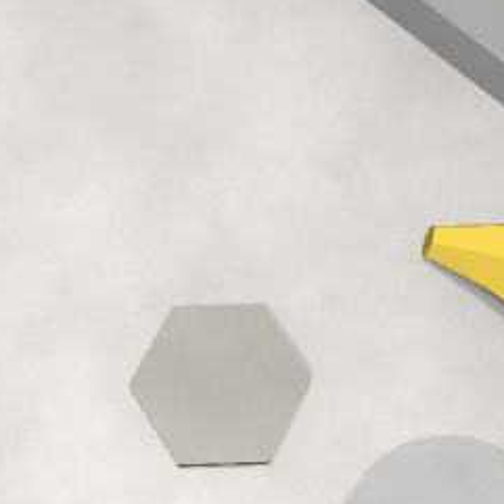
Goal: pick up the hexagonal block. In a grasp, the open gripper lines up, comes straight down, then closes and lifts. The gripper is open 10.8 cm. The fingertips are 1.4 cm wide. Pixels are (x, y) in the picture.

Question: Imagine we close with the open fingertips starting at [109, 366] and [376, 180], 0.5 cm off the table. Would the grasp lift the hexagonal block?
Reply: No
